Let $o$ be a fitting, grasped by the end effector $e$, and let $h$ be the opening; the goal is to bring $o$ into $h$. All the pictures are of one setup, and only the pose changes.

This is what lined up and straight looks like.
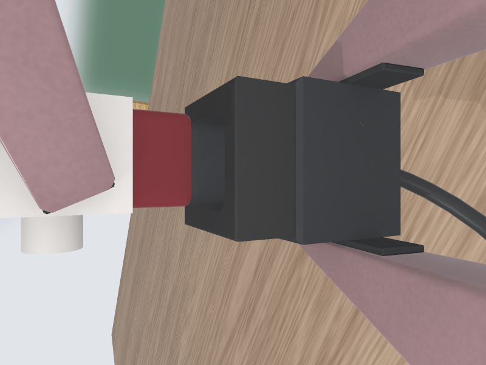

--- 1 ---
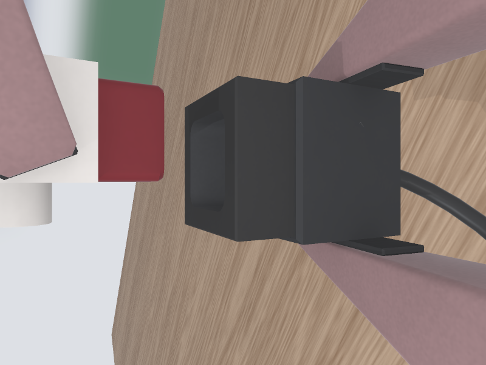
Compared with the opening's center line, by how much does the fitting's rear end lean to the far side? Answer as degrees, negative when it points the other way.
-0.5
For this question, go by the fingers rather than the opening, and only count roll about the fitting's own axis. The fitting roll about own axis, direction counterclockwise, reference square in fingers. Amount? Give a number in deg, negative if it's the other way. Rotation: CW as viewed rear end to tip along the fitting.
0.0
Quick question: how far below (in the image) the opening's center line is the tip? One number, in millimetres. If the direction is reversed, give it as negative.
-5.0
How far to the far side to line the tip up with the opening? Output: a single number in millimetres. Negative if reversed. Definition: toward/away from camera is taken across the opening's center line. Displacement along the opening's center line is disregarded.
-0.8
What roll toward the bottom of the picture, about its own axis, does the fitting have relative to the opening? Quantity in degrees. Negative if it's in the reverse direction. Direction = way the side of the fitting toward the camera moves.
0.0
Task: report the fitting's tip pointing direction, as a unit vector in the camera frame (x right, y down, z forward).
[0.89, 0.00, 0.47]

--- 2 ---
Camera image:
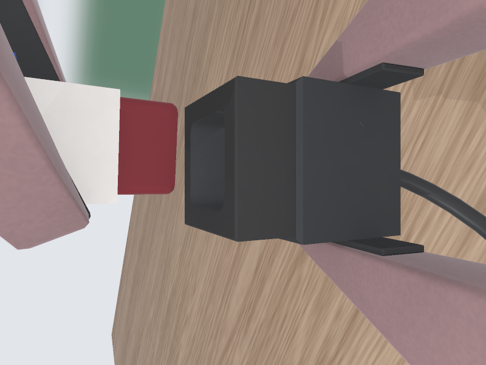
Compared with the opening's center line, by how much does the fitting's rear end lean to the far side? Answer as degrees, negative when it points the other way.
-2.7
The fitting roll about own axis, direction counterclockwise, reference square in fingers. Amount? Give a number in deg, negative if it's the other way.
+22.4
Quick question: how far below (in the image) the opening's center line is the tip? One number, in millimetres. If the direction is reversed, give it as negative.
-3.0
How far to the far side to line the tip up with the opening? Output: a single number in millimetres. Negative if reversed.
-3.0
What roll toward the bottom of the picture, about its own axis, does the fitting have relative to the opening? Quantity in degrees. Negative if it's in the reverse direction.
+6.5
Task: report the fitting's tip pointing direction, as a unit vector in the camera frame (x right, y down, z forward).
[0.87, 0.01, 0.50]

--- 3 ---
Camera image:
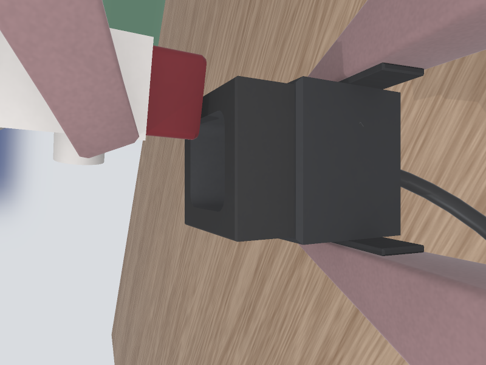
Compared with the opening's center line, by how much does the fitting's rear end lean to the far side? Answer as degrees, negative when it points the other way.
+3.9
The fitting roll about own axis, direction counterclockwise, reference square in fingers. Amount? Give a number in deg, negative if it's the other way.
+13.1
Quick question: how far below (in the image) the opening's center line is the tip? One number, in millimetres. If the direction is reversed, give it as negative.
-14.9
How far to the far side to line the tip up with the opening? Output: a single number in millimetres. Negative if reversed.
-8.6
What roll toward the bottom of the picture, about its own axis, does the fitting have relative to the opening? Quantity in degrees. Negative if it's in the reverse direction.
+13.1
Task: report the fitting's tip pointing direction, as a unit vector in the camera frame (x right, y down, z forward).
[0.91, 0.05, 0.40]

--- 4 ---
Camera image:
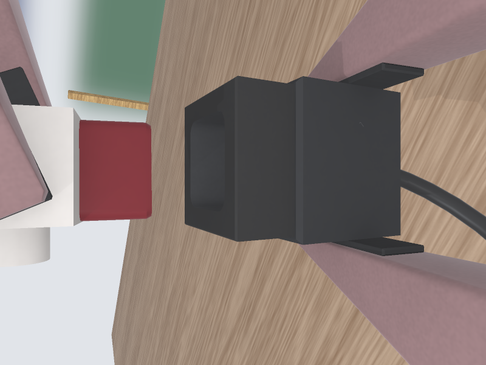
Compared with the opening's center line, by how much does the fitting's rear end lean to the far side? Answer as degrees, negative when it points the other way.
+9.9
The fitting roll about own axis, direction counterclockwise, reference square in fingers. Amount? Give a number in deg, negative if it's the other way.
0.0
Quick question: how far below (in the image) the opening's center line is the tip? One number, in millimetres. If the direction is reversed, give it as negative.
+2.5
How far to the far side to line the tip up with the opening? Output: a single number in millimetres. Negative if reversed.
-0.4
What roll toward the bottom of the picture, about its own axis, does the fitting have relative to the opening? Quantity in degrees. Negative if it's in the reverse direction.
-2.1
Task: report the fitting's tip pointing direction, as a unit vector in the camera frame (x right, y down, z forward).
[0.95, -0.01, 0.30]

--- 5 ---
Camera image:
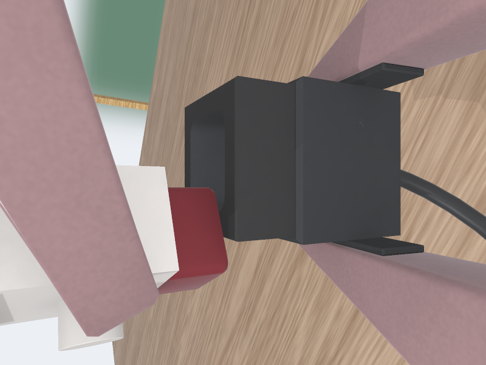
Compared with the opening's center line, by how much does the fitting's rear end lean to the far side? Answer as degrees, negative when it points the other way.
-2.0
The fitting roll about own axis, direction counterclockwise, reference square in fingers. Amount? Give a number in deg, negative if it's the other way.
+26.2
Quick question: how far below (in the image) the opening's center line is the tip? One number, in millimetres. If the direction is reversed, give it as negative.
+17.5
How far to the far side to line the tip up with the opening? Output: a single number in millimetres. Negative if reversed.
+0.5
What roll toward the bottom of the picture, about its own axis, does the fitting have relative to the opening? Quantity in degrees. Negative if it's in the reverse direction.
-26.2
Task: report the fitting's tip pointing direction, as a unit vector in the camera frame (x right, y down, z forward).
[0.87, 0.01, 0.49]

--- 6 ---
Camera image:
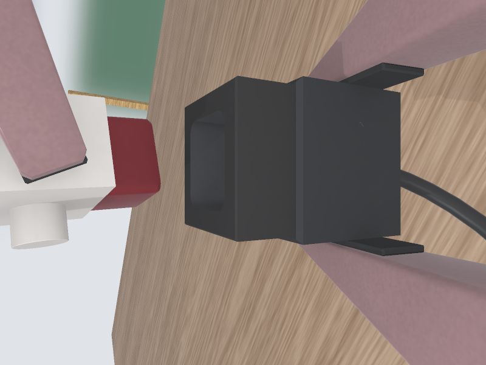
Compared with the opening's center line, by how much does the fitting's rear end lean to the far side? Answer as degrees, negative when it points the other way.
-9.1
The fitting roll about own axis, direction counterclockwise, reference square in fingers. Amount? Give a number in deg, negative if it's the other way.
-0.3
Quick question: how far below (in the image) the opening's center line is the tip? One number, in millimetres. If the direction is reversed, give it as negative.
+0.9
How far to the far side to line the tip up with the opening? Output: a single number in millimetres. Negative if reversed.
-17.0
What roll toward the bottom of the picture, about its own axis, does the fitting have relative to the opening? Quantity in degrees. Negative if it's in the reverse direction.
-15.9
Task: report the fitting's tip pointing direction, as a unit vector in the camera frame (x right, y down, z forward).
[0.81, -0.04, 0.59]

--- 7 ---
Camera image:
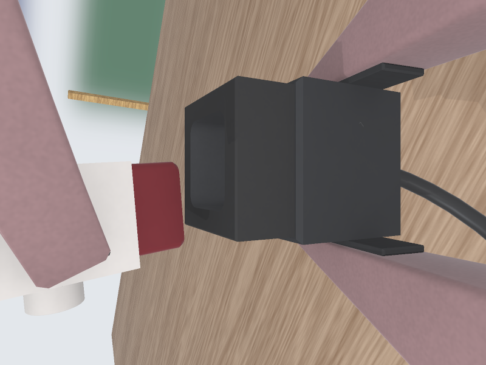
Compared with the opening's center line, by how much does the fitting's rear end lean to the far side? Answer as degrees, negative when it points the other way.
-9.2
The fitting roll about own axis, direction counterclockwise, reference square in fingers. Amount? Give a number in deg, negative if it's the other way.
-0.4
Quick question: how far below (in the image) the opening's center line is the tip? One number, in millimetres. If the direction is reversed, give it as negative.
+9.4
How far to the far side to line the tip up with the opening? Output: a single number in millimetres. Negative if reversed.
-6.2
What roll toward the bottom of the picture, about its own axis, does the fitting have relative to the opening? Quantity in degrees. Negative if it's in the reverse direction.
0.0
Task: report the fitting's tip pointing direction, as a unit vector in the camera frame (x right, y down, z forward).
[0.80, -0.08, 0.59]
